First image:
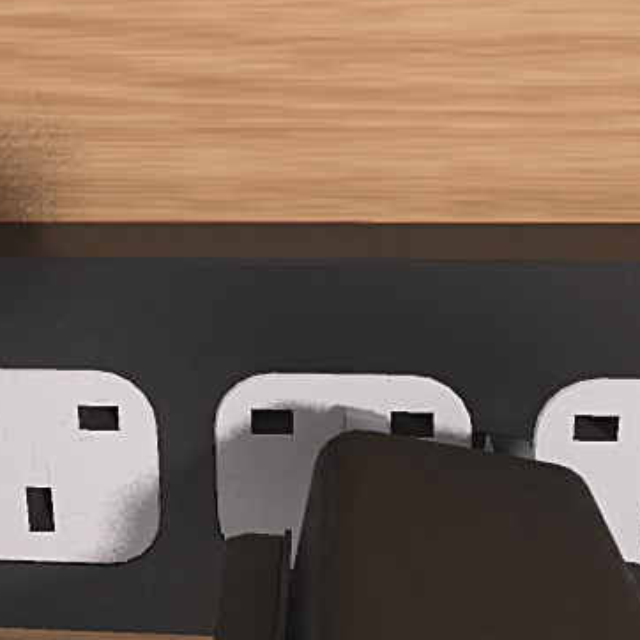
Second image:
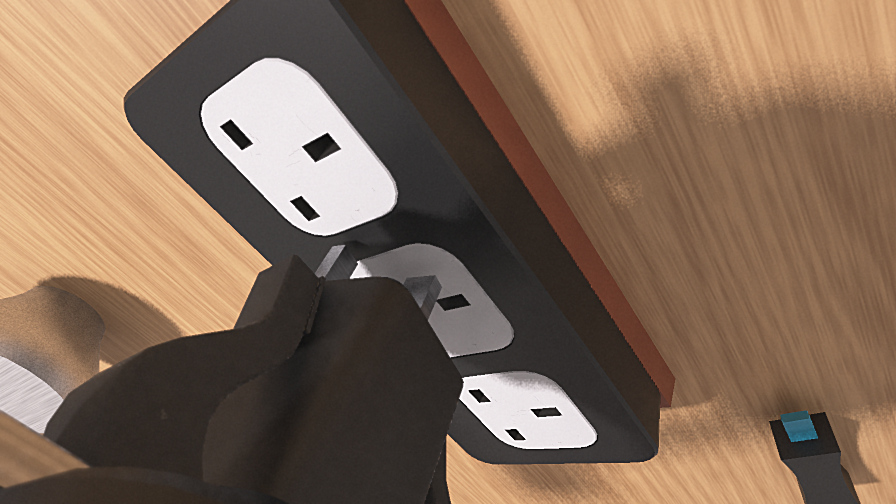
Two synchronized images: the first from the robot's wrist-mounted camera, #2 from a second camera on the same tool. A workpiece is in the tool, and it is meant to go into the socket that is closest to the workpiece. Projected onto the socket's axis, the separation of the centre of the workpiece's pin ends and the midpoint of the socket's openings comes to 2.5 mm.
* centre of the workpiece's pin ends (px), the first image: (420, 488)
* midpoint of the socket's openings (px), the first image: (341, 477)
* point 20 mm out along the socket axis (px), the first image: (341, 554)
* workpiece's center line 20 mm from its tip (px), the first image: (435, 569)
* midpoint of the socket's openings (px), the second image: (430, 307)
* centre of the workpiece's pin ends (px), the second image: (398, 283)
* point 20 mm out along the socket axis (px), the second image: (403, 372)
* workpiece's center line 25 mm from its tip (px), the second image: (356, 365)
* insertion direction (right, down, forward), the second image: [0.29, -0.69, 0.67]
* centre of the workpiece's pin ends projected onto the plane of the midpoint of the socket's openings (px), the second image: (402, 275)
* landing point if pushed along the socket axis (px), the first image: (419, 479)
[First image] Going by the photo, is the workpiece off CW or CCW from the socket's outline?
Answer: It's off 11° CW.
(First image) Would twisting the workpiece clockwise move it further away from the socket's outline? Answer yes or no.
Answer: Yes
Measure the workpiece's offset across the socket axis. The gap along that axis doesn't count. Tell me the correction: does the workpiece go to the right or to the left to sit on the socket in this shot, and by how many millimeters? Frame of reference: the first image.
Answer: To the left, 12.3 millimeters
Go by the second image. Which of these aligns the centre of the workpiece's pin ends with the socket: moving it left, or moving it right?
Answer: right
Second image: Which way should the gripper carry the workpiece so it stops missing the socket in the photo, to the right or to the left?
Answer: It should carry it to the right.
